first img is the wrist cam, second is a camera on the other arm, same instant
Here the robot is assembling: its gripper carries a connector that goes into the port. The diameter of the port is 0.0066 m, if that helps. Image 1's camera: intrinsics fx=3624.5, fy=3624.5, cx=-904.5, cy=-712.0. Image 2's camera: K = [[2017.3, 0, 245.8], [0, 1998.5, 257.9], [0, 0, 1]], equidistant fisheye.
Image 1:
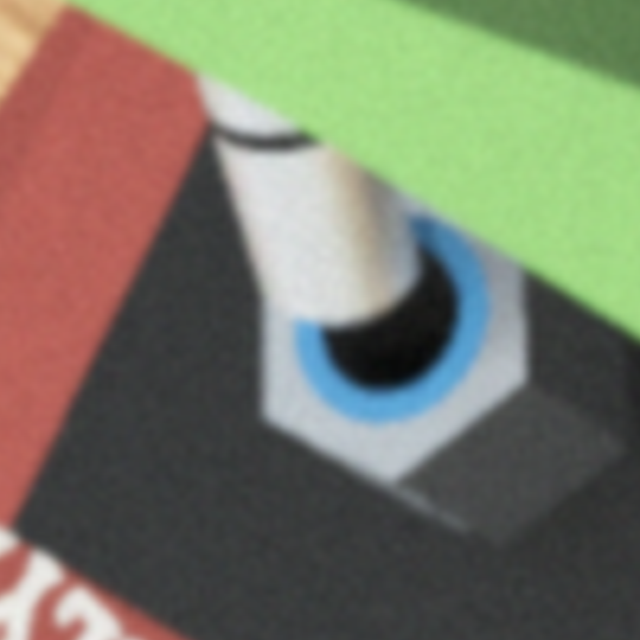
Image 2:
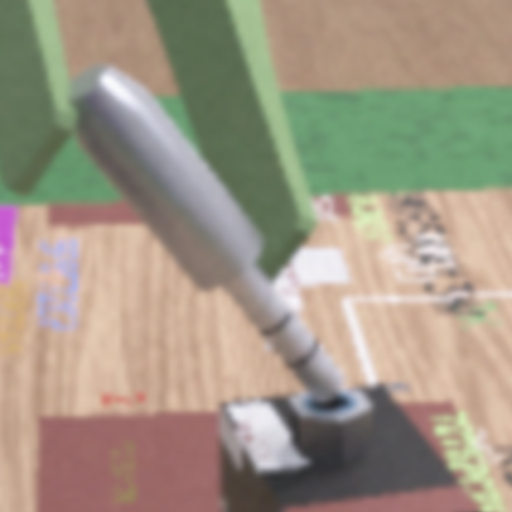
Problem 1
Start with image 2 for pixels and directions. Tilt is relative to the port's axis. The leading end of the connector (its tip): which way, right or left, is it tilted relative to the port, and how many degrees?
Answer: Right, 32.6°
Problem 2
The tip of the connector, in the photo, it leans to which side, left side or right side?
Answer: right
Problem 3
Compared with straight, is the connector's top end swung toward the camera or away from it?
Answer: The top end is swung toward the camera.
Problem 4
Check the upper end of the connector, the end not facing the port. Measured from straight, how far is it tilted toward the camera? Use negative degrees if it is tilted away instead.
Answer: 13.2°
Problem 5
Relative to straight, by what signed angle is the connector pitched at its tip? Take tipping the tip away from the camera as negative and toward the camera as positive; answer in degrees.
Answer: -13.2°
